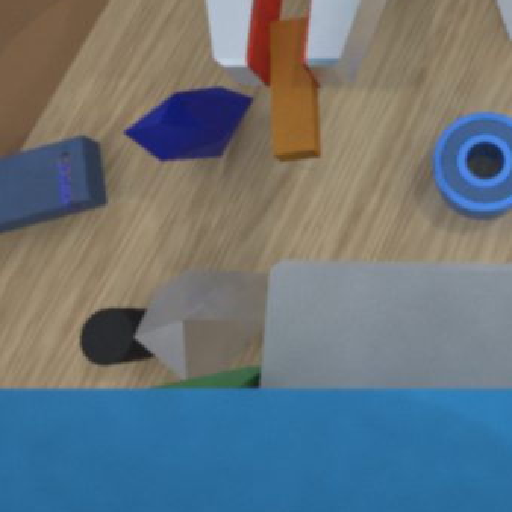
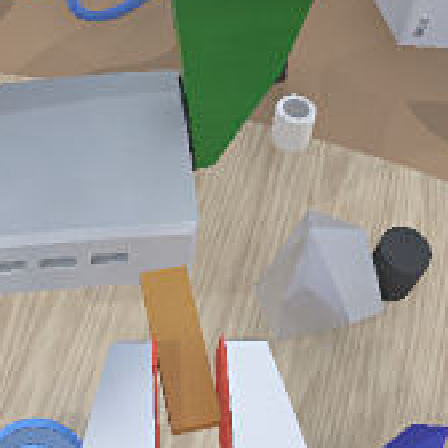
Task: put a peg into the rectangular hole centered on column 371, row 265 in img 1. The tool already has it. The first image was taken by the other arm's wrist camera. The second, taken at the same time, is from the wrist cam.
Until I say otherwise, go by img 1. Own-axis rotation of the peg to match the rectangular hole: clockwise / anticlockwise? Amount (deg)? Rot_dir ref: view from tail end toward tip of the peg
0°

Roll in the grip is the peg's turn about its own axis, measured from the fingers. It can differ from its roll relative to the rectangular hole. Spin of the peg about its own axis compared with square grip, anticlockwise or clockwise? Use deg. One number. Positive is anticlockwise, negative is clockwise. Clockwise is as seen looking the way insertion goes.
0

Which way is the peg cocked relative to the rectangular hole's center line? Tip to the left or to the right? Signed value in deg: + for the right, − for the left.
6

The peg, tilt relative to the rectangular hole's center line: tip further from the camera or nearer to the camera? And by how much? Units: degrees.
Nearer, 2°

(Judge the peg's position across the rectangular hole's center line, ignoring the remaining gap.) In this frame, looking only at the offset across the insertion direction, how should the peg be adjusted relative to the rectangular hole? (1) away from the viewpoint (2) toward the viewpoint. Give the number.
1

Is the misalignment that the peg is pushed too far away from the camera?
No
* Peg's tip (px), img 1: (297, 156)
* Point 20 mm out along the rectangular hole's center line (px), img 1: (375, 185)
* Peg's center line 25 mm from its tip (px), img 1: (293, 44)
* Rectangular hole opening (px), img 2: (109, 259)
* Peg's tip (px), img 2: (162, 274)
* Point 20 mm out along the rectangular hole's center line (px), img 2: (114, 337)
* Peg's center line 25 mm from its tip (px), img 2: (191, 403)
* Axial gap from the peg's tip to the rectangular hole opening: 18.7 mm
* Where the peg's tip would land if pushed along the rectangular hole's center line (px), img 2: (155, 191)
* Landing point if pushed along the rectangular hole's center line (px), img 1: (289, 248)
